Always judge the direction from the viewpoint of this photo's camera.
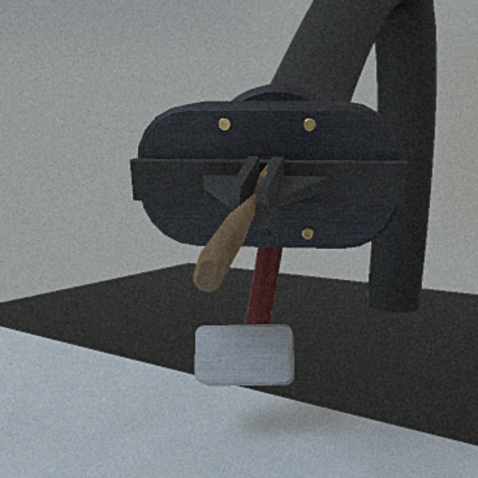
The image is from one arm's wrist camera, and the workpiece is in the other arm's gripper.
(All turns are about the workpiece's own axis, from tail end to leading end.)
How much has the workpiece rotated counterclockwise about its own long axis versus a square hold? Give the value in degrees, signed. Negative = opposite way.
-19
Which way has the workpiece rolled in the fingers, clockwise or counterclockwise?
clockwise
